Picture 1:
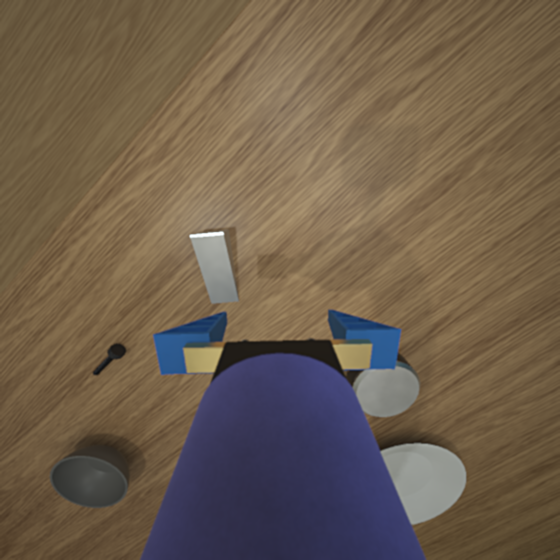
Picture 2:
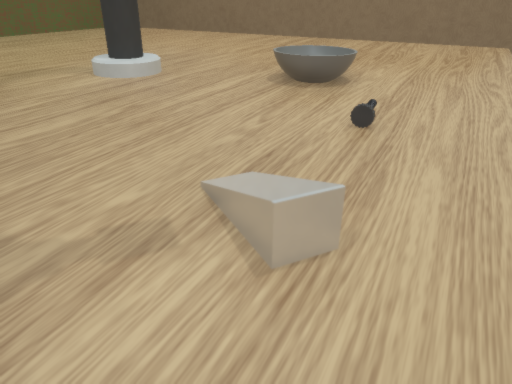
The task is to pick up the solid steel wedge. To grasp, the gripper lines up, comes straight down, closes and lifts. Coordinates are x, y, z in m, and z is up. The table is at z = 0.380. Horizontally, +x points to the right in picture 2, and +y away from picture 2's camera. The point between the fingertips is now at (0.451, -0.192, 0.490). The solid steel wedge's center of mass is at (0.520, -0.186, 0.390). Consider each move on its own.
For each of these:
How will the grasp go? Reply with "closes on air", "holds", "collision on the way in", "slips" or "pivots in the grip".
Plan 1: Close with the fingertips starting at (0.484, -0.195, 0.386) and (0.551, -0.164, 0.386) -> holds
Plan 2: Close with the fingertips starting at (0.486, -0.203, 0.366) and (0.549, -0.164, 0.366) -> collision on the way in
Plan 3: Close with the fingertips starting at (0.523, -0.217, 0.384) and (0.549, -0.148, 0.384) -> collision on the way in
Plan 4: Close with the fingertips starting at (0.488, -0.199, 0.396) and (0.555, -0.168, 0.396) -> holds
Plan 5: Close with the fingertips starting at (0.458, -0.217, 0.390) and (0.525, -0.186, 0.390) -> collision on the way in
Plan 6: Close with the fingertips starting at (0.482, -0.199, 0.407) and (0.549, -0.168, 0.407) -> closes on air
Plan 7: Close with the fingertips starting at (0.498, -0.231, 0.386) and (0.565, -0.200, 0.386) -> holds
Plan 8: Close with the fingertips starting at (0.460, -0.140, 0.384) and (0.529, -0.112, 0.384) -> closes on air
